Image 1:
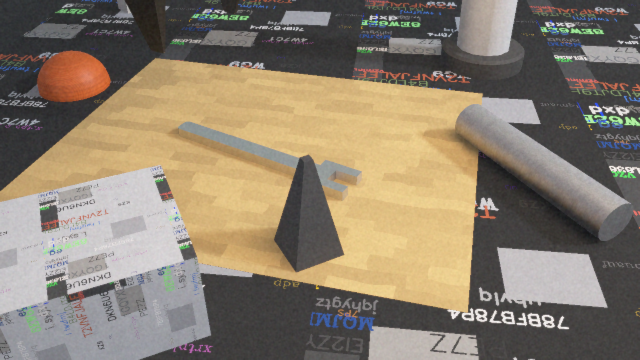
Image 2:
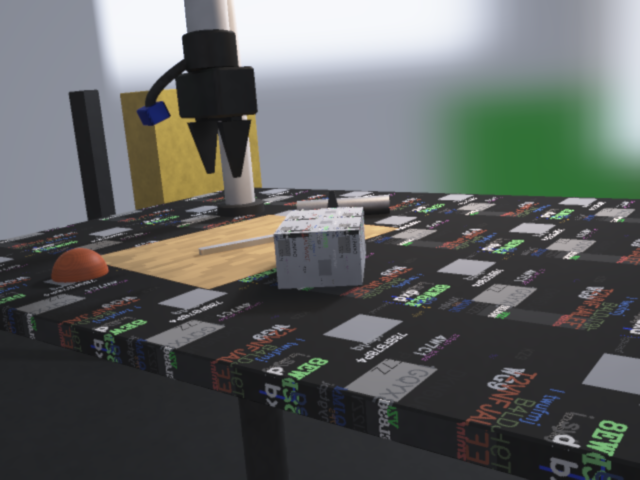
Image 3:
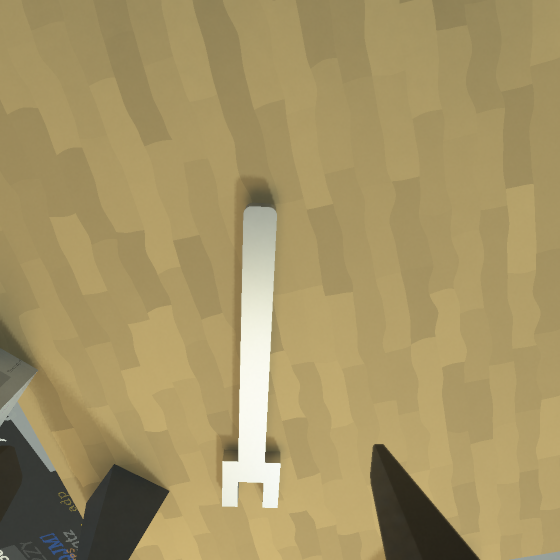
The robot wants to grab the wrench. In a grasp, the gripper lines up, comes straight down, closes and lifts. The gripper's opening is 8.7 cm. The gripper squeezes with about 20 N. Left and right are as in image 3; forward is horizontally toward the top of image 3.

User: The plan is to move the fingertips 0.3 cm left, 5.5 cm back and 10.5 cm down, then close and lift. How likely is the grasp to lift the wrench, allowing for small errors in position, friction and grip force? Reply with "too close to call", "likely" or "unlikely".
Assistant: likely

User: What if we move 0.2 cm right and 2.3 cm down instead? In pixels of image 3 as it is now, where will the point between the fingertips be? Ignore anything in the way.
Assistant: [217, 402]

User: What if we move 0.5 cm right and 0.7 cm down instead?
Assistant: [219, 440]
